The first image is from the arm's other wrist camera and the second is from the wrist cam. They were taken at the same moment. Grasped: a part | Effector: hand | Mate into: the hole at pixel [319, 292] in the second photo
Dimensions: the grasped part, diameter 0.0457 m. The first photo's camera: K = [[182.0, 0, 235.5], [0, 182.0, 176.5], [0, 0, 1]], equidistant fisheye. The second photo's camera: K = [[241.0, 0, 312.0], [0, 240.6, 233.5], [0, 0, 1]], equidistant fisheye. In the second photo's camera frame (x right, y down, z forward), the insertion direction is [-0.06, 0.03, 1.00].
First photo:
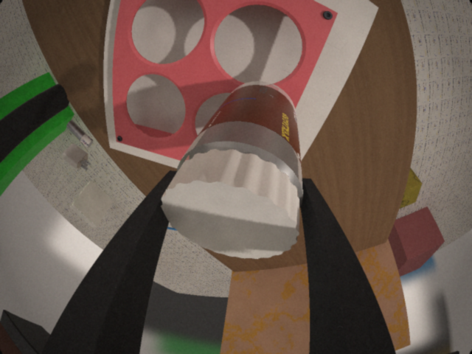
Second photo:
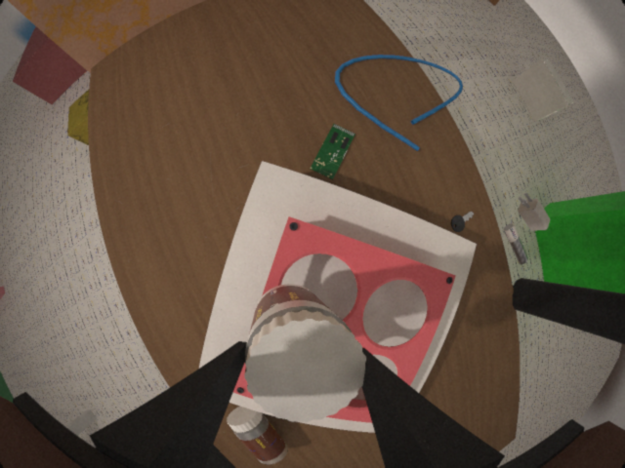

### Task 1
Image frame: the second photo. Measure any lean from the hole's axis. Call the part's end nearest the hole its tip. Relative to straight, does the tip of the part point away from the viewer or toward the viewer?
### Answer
away
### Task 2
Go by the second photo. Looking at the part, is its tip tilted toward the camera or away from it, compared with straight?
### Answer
away
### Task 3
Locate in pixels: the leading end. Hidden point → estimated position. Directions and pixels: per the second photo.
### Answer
(289, 316)
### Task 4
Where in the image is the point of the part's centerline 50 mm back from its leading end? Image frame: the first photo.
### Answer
(245, 164)
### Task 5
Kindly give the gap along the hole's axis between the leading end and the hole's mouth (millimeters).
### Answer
8.3 mm
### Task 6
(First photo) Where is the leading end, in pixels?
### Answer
(259, 114)
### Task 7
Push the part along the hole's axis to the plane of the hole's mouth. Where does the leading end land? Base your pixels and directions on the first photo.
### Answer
(259, 110)
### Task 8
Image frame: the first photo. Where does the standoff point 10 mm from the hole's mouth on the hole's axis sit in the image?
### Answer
(228, 135)
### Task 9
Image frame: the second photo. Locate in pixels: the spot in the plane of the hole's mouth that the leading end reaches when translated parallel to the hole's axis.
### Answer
(289, 313)
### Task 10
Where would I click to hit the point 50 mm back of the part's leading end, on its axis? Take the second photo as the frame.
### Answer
(297, 344)
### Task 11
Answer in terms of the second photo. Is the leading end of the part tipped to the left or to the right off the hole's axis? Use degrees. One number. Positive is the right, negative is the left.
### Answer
-6.7
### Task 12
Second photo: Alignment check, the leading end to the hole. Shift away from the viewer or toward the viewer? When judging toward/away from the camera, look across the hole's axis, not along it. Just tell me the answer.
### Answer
Toward
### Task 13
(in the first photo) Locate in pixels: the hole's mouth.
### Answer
(230, 129)
